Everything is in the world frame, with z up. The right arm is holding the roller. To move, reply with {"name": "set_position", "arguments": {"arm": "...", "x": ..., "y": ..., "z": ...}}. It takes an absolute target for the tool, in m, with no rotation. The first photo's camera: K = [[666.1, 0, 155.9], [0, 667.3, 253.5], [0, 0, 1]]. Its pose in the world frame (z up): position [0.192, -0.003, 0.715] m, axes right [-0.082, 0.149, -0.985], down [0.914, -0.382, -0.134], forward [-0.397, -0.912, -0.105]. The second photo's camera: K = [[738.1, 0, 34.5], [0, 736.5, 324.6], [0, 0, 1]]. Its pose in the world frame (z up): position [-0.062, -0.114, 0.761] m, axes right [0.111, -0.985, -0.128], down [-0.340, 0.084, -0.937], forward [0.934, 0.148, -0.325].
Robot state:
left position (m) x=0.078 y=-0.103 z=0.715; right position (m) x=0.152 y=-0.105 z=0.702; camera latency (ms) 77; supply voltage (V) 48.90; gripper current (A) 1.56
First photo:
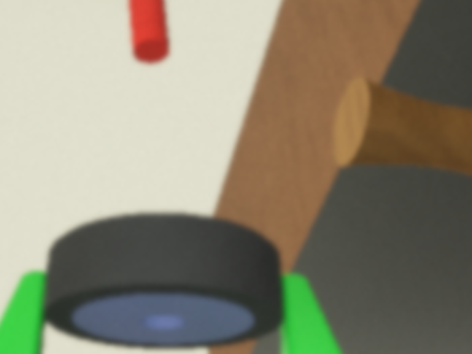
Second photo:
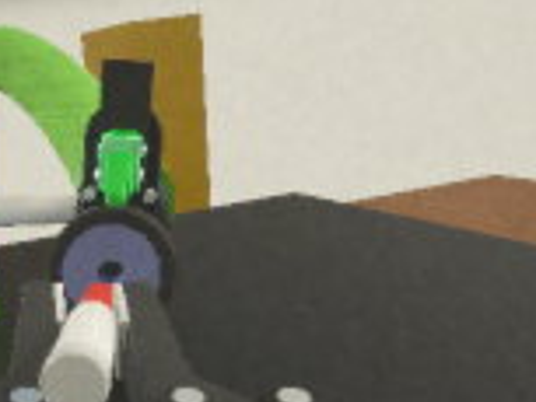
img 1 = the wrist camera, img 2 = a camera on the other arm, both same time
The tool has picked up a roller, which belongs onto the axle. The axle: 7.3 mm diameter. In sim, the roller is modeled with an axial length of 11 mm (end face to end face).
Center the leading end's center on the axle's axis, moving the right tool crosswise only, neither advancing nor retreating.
{"name": "set_position", "arguments": {"arm": "right", "x": 0.152, "y": -0.104, "z": 0.701}}
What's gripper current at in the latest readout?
1.56 A
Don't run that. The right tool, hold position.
{"name": "set_position", "arguments": {"arm": "right", "x": 0.152, "y": -0.105, "z": 0.702}}
